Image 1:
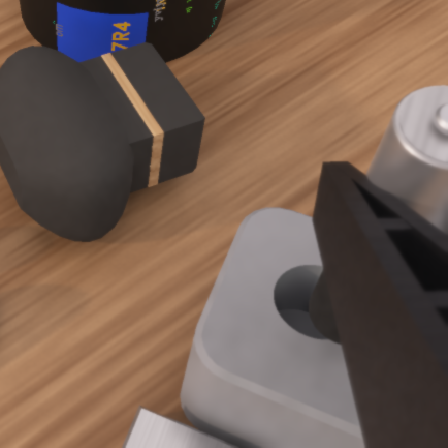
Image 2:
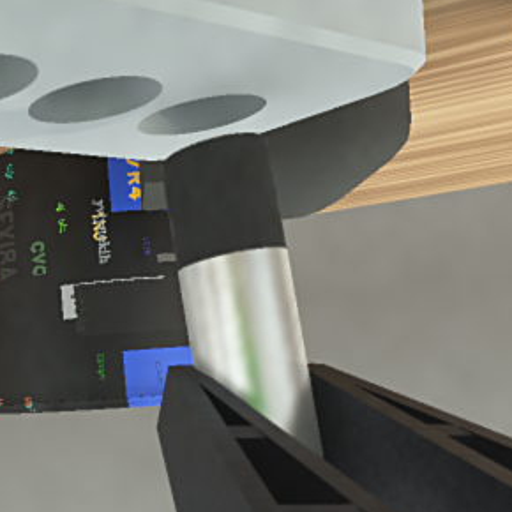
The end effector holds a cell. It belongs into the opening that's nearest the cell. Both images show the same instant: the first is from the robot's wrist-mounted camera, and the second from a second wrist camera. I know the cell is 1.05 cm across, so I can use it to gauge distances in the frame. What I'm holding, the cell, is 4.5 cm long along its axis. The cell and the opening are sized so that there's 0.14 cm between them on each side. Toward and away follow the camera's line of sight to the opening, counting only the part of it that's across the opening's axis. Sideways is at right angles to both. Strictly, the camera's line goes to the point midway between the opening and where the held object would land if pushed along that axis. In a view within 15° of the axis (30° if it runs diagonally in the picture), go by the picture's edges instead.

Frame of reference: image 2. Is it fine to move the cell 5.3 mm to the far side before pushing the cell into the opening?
No. Tilt the cell's back end 5° left and 3° to the far side, pivoting on its leading end. Then make that move, and slide it straight in.

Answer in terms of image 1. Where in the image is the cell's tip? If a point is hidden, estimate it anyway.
(346, 313)

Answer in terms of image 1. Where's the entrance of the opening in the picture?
(318, 301)

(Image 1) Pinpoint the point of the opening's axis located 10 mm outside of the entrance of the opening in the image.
(335, 266)

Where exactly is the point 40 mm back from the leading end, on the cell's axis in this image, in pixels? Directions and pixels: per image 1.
(438, 148)

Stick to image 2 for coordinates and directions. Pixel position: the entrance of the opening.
(199, 116)

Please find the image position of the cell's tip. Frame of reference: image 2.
(211, 150)

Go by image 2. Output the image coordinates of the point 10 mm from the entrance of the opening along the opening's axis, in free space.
(205, 204)

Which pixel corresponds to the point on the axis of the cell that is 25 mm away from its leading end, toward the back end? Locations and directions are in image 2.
(251, 380)

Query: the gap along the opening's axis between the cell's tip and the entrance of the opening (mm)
5.3 mm

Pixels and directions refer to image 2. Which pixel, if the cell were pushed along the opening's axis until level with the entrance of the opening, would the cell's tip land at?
(208, 100)

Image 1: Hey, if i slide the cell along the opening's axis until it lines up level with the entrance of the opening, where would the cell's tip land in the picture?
(336, 330)
